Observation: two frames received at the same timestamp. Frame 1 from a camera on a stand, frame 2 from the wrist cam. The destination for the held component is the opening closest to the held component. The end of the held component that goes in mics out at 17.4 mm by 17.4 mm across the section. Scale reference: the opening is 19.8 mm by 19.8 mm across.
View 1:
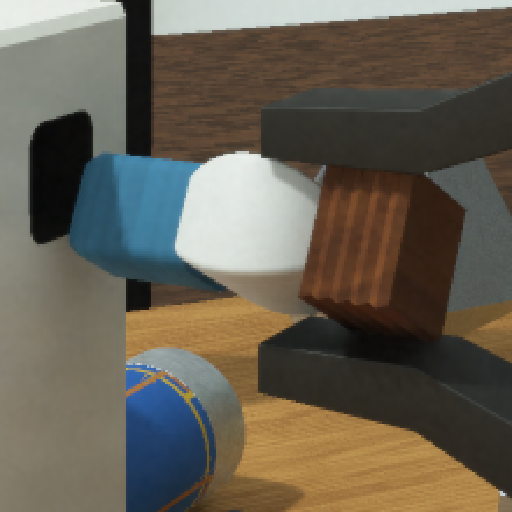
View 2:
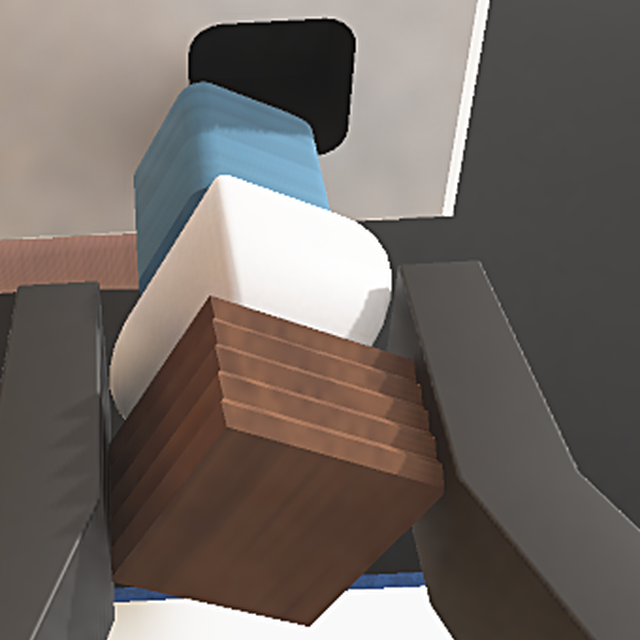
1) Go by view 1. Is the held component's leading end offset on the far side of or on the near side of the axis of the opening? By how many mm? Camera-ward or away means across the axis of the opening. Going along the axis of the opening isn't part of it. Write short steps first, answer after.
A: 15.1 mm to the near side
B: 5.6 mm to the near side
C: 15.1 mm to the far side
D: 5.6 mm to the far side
View 1: tip at [97, 213], opening at [62, 176]
View 2: tip at [220, 145], opening at [270, 92]
Let g be the gap along the axis, d the offset away from view 1's camera, and s the offset downward in view 1
s ≈ 5.2 mm
In view 1 it looks 6.5 mm out along the axis: 0.86 g + 0.51 d = 6.5
In view 2 it looks -7.1 mm across the axis (right is positive): -0.43 d - 0.9 s = -7.1
Solving: g = 4.2 mm, d = 5.6 mm
Answer: D
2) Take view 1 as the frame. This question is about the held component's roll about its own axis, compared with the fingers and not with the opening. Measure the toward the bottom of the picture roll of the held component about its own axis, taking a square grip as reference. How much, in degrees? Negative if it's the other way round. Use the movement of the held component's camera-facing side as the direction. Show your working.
Across its tip, its midline runs from [87, 257] to [108, 169]
Square in the fingers, that would run from [97, 258] to [97, 168]
So it's rolled about 27° toward the top of the picture
Answer: -27
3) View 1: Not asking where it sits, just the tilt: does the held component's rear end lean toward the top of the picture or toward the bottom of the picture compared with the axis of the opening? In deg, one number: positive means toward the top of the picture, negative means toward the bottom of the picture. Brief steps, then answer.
Tip at [97, 213]
50 mm back along its center line: [383, 250]
If it were straight, that would be at [383, 250]
The difference has a component of 0.0 px toward the bottom of the picture
At about 6.62 px/mm, that's 0.0 / 6.62 = 0.0 mm
Its rear end leans asin(0.0 / 50) = 0° that way
Answer: 0
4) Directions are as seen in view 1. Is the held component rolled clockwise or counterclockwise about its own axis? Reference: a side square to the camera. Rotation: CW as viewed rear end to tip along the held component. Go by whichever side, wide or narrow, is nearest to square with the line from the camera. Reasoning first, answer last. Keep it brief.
Across its tip, its midline runs from [87, 257] to [108, 169]
Square to the camera, that would run from [91, 259] to [103, 167]
So it's rolled about 12° clockwise
Answer: clockwise
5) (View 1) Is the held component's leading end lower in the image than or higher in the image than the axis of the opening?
lower
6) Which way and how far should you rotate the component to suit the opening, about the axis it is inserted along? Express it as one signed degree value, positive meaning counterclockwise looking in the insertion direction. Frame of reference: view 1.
+27°
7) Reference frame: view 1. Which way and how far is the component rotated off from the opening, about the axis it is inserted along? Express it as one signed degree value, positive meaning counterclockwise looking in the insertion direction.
-27°
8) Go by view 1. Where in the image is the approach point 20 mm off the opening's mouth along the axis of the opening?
[171, 189]
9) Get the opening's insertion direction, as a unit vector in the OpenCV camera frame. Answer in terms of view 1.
[-0.86, -0.07, 0.50]
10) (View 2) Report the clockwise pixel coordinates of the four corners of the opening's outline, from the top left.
[187, 25], [358, 16], [346, 154], [190, 162]
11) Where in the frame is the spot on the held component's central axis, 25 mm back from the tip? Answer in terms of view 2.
[238, 284]
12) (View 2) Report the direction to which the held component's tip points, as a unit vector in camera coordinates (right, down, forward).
[-0.03, -0.69, 0.72]
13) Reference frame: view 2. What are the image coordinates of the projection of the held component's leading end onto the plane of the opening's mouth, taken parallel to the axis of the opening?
[217, 125]
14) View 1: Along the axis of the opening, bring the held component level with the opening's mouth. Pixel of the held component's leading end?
[75, 210]
